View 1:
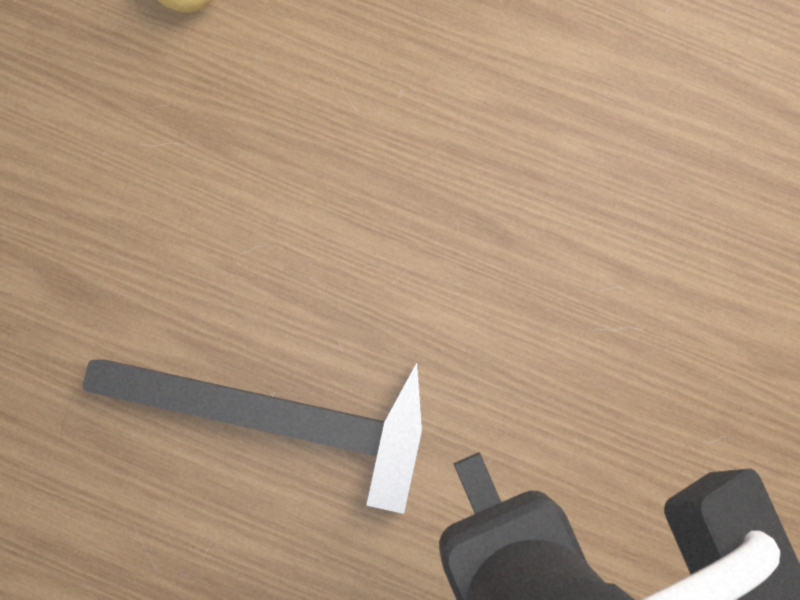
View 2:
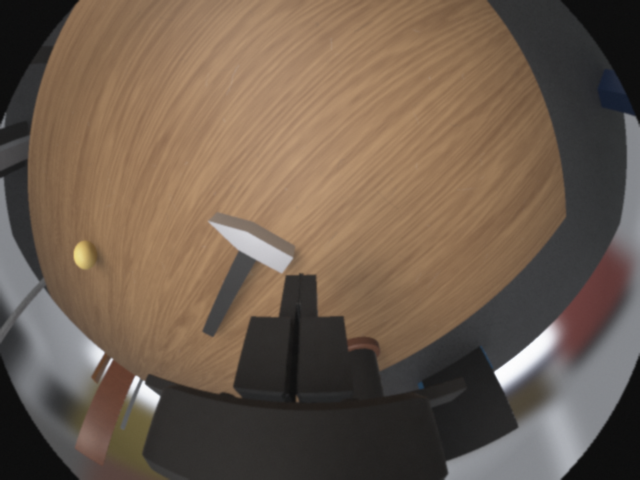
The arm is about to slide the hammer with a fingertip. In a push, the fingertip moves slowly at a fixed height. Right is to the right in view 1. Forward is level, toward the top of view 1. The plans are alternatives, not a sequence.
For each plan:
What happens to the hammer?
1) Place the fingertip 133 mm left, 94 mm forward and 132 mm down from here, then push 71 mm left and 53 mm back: It slides, and turns counterclockwise by about 25° (seen from above).
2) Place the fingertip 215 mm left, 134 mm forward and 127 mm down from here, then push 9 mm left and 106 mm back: It slides, and turns counterclockwise by about 25° (seen from above).
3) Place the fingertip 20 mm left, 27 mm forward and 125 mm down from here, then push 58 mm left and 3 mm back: It slides, and turns clockwise by about 30° (seen from above).
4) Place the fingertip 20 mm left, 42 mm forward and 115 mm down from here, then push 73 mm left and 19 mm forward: It slides, and turns counterclockwise by about 35° (seen from above).
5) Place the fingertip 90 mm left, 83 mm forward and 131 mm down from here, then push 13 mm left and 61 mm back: It slides, and turns counterclockwise by about 55° (seen from above).
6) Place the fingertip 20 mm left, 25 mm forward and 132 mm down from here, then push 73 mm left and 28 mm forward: It slides along with almost no turn.
